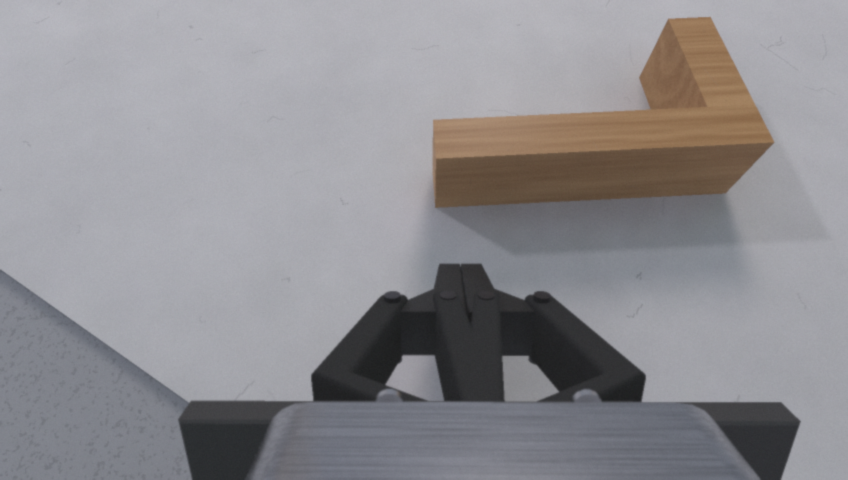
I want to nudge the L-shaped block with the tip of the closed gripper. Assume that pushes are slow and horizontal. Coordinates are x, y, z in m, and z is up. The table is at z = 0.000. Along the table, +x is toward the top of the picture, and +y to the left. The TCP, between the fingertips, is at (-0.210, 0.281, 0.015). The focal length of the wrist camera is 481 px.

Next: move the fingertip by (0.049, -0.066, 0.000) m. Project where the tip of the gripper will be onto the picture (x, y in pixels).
(629, 163)

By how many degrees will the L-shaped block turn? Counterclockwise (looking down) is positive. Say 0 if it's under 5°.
0
